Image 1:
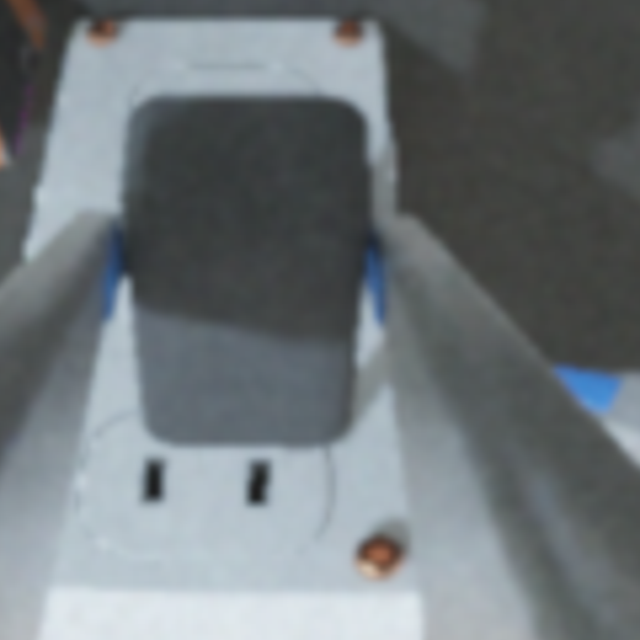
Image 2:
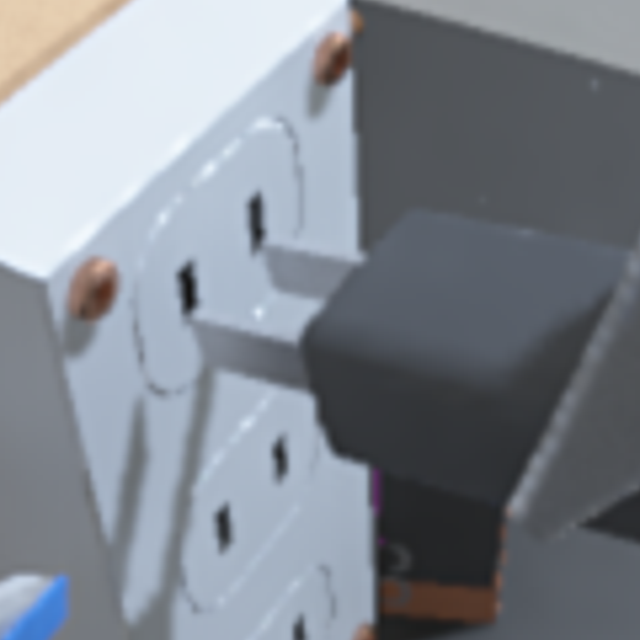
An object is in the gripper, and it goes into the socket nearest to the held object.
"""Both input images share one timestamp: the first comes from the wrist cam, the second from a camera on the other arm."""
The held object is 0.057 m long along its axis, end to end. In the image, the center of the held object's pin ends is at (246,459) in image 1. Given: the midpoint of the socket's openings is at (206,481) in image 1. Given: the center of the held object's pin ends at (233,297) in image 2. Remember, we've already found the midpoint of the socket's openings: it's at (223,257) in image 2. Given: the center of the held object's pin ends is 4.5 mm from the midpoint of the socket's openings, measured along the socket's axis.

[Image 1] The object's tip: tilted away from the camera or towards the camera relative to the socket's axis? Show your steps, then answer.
Tip at (246,459)
50 mm back along its center line: (246,193)
If it were straight, that would be at (245,131)
The difference has a component of 56.0 px towards the camera
At about 6.62 px/mm, that's 56.0 / 6.62 = 8.5 mm
Its tail end leans asin(8.5 / 50) = 10° that way, so its tip points away from the camera
So: Away
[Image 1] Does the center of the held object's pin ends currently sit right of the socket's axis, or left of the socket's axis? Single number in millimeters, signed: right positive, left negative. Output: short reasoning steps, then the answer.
Tip at (246,459), socket at (206,481)
Gap along the axis ≈ 4.5 mm
Pushed straight in, it lands at (246,482)
Its miss has a component of 40.6 px right
Scale that way ≈ 8.28 px/mm
Offset = 40.6 / 8.28 = 4.9 mm
So: 4.9
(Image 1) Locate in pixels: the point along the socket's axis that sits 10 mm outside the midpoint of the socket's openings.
(204,428)
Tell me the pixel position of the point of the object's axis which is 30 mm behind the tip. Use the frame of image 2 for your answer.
(497,360)
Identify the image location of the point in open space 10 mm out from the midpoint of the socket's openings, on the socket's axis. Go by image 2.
(304,287)
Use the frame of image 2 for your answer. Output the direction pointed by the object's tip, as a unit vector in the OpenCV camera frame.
[-0.85, -0.20, 0.49]
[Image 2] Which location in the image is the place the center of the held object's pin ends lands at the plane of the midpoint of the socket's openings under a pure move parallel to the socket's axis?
(196,283)
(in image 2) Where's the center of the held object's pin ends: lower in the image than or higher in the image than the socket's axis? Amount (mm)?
Lower, 3.5 mm
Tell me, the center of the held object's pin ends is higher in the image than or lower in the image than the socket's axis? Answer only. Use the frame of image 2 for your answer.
Lower
